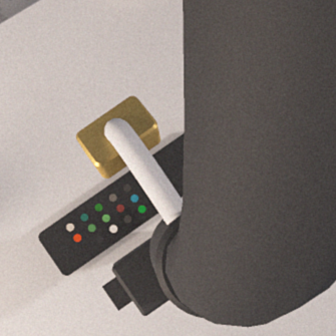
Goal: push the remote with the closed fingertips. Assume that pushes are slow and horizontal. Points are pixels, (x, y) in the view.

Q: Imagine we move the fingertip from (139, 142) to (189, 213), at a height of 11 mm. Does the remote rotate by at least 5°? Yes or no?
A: Yes
